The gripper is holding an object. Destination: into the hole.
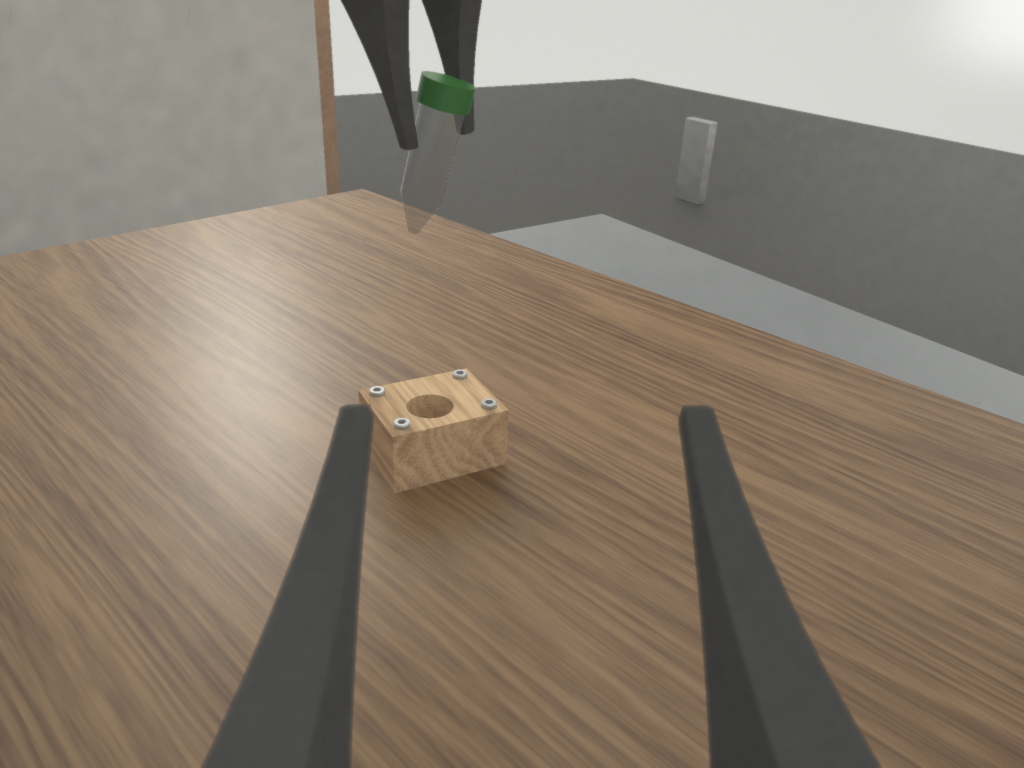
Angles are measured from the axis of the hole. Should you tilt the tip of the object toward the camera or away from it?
toward
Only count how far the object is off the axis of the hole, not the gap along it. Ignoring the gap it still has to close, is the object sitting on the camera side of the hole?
No
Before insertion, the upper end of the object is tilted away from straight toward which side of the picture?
Right
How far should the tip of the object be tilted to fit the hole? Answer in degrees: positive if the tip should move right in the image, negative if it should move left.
+13.3°
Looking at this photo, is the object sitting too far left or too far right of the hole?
It's sitting too far left.
